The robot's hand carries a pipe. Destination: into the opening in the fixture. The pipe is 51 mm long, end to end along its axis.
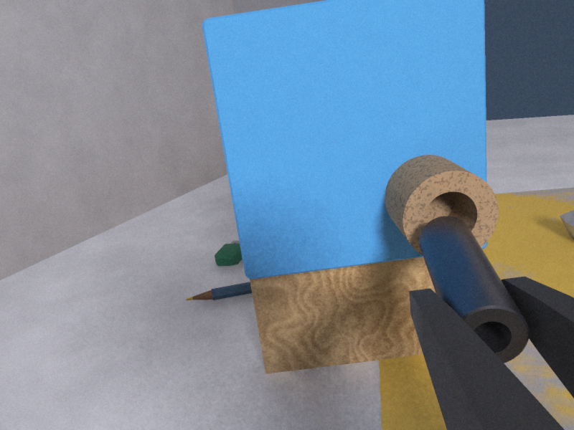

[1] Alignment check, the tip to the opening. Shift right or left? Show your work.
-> Tip at (445, 239), opening at (450, 217)
Gap along the axis ≈ 8.7 mm
Pushed straight in, it lands at (436, 230)
Its miss has a component of 12.9 px left
Scale that way ≈ 3.07 px/mm
Offset = 12.9 / 3.07 = 4.2 mm
Final answer: Right
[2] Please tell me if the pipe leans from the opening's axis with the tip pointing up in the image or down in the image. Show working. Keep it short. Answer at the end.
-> Tip at (445, 239)
50 mm back along its center line: (490, 335)
If it were straight, that would be at (521, 319)
The difference has a component of 17.8 px down in the image
At about 4.16 px/mm, that's 17.8 / 4.16 = 4.3 mm
Its tail end leans asin(4.3 / 50) = 5° that way, so its tip points up in the image
Final answer: Up
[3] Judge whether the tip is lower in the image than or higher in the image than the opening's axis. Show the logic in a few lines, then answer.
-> Tip at (445, 239), opening at (450, 217)
Gap along the axis ≈ 8.7 mm
Pushed straight in, it lands at (436, 230)
Its miss has a component of 13.1 px down in the image
Scale that way ≈ 2.93 px/mm
Offset = 13.1 / 2.93 = 4.5 mm
Final answer: Lower
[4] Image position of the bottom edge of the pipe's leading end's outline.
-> (442, 262)
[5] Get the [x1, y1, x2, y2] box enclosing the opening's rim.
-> [423, 191, 477, 242]
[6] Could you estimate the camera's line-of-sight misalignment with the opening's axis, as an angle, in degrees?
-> 26
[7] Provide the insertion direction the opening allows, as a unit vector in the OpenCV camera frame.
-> [0.00, -0.30, 0.95]
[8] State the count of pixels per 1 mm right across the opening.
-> 3.1
